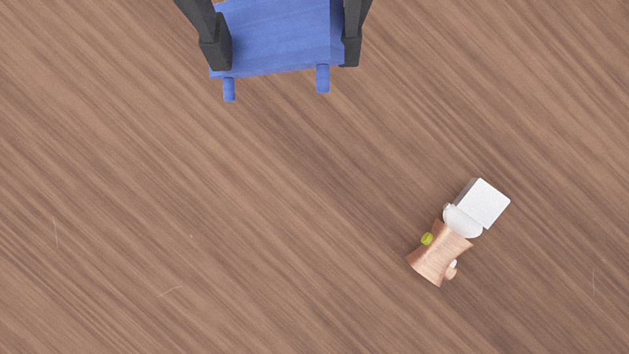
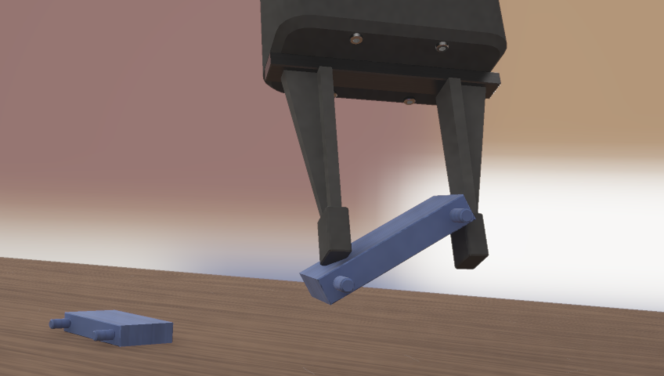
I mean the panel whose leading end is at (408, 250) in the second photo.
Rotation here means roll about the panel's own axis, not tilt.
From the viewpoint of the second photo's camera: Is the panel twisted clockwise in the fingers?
no
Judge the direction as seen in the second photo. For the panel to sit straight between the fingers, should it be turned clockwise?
yes
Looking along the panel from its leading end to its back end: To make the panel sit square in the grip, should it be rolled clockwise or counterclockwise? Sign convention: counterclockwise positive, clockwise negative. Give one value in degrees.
-31.0
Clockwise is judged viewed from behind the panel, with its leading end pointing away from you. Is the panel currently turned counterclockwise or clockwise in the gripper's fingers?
clockwise
